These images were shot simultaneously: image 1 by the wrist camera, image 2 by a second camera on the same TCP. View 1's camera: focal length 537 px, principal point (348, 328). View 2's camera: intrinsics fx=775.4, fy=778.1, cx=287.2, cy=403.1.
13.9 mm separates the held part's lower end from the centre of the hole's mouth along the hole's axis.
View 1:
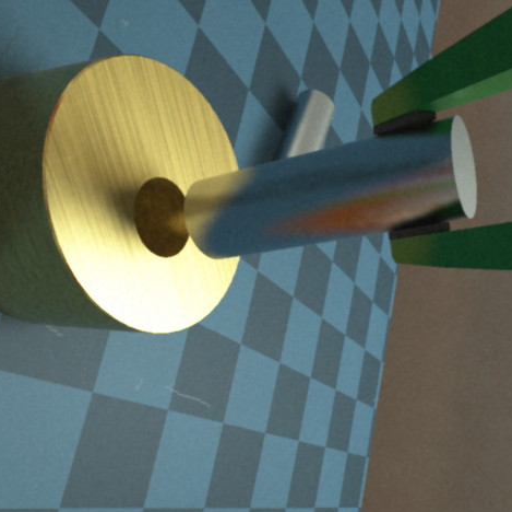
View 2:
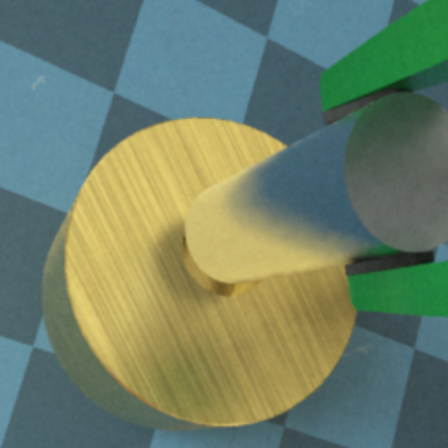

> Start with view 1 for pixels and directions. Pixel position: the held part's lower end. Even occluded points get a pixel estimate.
(212, 220)
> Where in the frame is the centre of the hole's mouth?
(164, 218)
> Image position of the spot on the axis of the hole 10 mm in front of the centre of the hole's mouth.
(192, 217)
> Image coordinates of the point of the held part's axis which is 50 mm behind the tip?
(378, 185)
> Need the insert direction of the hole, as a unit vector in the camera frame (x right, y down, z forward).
[-0.91, -0.05, 0.41]
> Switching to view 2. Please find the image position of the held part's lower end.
(232, 233)
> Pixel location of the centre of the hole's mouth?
(227, 250)
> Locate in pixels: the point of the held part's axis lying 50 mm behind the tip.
(341, 196)
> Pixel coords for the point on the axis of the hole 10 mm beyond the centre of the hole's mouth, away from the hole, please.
(241, 240)
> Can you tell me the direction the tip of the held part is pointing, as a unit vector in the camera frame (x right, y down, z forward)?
[-0.43, -0.07, 0.90]
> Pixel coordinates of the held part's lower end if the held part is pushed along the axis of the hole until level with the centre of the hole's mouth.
(212, 248)
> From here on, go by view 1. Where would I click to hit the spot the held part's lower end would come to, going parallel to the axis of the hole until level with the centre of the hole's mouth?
(173, 221)
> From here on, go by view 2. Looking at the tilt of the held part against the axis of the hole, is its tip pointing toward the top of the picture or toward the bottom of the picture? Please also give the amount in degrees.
up, 7.4°
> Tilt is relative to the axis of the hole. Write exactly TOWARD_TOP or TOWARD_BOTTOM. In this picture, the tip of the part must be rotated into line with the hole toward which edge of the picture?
TOWARD_BOTTOM
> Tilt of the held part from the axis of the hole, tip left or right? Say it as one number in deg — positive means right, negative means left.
-1.7
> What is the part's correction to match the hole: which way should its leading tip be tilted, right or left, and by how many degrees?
Right, 1.7 degrees
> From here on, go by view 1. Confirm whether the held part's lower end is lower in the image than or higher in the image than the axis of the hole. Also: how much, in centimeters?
lower, 0.10 cm
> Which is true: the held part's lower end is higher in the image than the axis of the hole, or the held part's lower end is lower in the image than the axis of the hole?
lower
